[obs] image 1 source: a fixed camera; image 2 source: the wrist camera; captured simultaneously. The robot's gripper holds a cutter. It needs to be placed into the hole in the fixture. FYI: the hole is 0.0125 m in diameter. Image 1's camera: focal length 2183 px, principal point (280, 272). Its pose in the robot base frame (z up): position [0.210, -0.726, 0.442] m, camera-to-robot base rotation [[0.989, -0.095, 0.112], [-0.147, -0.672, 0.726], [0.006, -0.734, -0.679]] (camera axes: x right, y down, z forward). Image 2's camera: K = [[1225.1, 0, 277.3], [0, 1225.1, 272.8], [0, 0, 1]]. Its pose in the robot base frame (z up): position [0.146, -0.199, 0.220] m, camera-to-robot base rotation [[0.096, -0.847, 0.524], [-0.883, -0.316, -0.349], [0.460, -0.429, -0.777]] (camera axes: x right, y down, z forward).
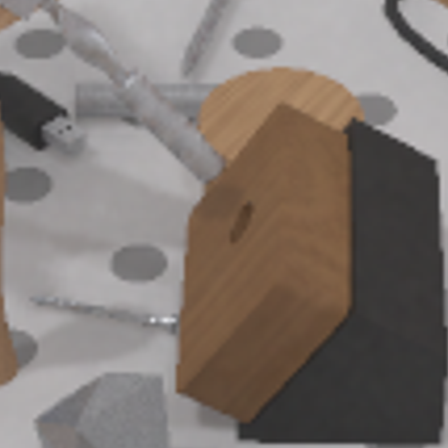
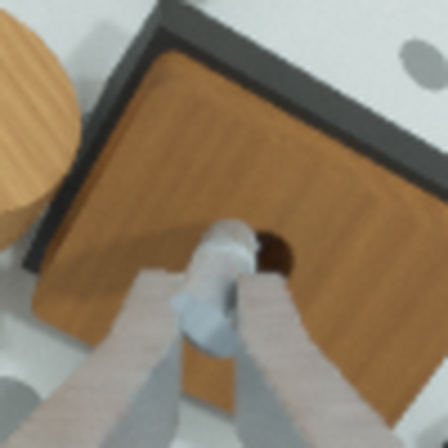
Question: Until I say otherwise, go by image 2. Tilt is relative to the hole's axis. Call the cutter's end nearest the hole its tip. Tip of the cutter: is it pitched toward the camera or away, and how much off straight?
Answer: Away, 18.5°

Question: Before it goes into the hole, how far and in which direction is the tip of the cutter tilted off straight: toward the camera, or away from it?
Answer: 18.5° away from the camera

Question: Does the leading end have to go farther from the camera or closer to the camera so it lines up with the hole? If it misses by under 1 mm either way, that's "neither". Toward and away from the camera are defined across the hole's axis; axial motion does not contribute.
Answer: farther
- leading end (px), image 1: (215, 173)
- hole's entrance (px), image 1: (240, 223)
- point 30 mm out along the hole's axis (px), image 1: (146, 177)
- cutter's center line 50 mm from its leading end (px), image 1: (91, 46)
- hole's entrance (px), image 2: (260, 262)
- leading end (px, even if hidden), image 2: (229, 245)
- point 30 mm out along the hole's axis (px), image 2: (265, 340)
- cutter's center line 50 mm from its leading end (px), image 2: (218, 284)
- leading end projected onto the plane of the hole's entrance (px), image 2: (229, 220)
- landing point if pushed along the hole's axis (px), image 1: (249, 190)

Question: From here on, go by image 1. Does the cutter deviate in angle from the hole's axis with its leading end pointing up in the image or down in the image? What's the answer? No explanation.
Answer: down
